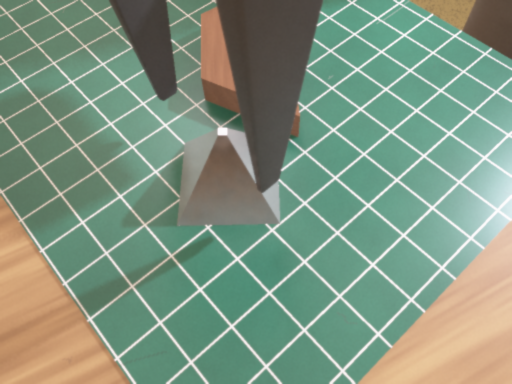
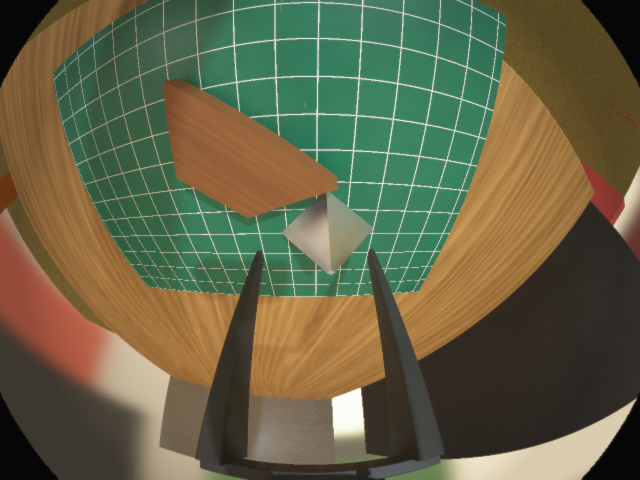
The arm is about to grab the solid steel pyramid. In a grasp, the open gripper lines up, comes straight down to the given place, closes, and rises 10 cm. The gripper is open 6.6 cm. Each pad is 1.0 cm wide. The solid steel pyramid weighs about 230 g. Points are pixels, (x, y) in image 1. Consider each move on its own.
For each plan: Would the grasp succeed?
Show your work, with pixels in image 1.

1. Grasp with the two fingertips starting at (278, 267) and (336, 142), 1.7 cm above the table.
Way in: clear.
Between the pads: nothing. They close 1.9 cm to the side of it.
Answer: No

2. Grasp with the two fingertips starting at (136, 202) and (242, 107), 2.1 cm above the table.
Way in: clear.
The fingers overlap it by 1.0 cm from their tips.
They meet a corner or a slope.
That's too steep for friction to hold.
Answer: No
